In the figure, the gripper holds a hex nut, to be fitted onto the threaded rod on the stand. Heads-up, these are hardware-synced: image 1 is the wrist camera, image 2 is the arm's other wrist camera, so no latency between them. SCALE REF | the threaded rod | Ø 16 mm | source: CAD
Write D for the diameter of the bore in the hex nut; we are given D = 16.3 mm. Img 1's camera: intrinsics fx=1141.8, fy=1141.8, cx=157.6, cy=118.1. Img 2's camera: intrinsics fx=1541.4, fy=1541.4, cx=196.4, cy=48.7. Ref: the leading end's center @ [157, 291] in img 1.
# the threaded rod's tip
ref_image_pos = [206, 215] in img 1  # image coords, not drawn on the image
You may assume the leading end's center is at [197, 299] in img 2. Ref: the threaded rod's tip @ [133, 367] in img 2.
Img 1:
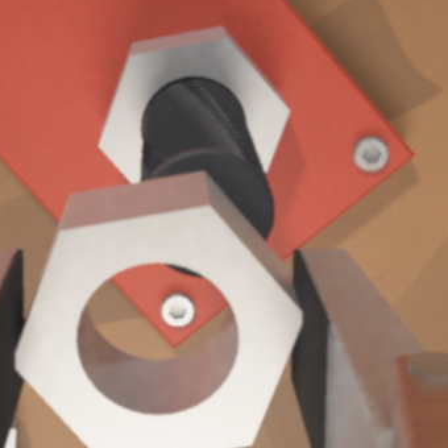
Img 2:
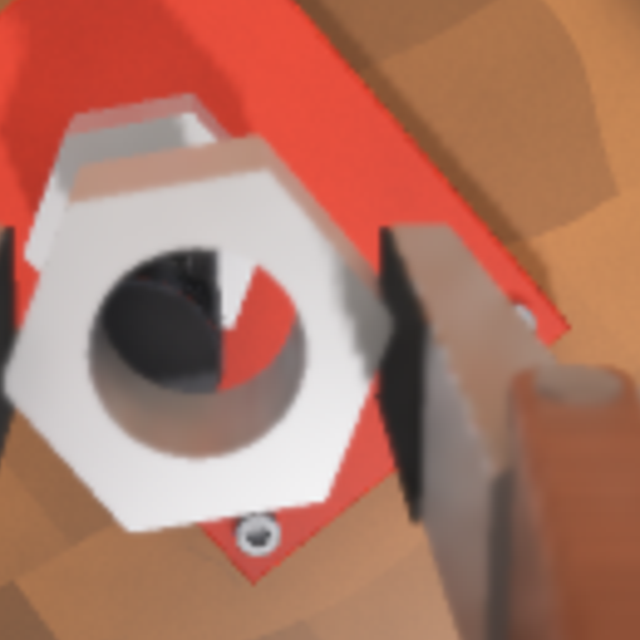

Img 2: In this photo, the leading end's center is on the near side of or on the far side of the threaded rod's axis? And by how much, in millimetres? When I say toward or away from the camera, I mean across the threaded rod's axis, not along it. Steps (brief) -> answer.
Img 2: leading end at [197, 299], threaded rod at [133, 367]
Img 1: leading end at [157, 291], threaded rod at [206, 215]
Let g be the gap along the axis, d the offset away from img 2's camera, and s the offset to the right in img 2
s ≈ 5.0 mm
In img 2 it looks -6.0 mm out along the axis: 0.34 g + 0.94 d - 0.05 s = -6.0
In img 1 it looks 7.6 mm out along the axis: 0.29 g - 0.93 d - 0.2 s = 7.6
Solving: g = 4.6 mm, d = -7.8 mm
Answer: Near side, 7.8 mm
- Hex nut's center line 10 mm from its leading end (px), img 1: [157, 326]
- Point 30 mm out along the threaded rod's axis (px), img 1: [220, 315]
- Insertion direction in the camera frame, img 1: [0.00, -0.21, 0.98]
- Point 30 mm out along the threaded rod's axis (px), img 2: [114, 521]
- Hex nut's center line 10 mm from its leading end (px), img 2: [197, 338]
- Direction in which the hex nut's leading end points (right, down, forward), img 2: [0.00, -0.14, 0.99]
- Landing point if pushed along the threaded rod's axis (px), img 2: [197, 283]
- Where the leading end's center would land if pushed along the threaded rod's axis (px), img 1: [157, 277]
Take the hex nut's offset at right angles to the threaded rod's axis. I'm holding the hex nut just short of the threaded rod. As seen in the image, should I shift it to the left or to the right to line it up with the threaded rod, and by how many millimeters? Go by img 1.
To the right, 6.0 mm
